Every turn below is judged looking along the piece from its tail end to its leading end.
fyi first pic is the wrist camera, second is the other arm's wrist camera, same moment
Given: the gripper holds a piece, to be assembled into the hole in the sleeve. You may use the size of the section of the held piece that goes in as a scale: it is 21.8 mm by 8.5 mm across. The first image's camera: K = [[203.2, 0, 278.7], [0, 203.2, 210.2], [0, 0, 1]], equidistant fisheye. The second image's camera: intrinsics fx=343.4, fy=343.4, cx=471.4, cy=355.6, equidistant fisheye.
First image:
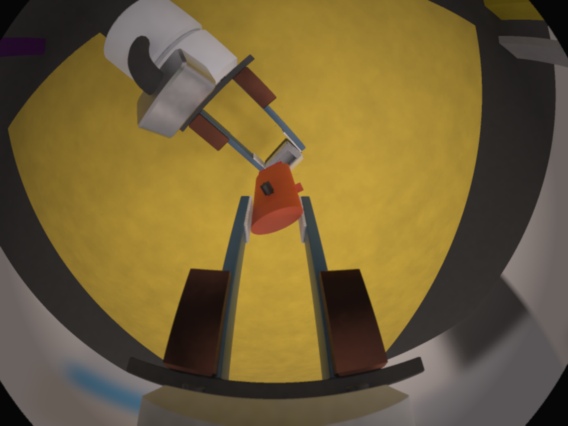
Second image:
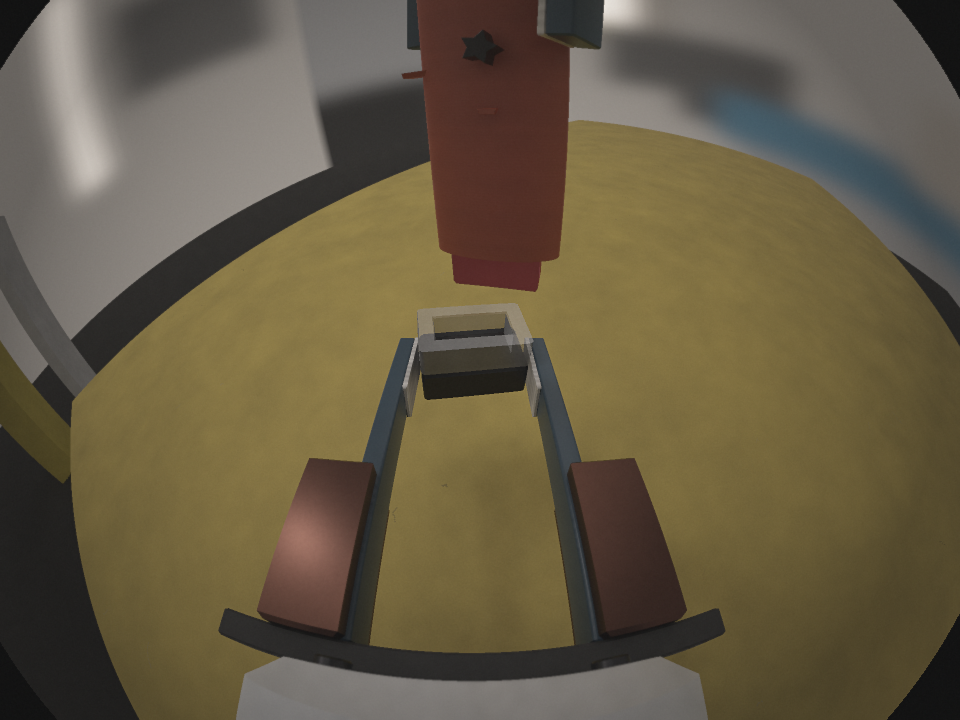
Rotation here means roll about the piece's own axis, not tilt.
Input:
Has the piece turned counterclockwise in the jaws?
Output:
Yes
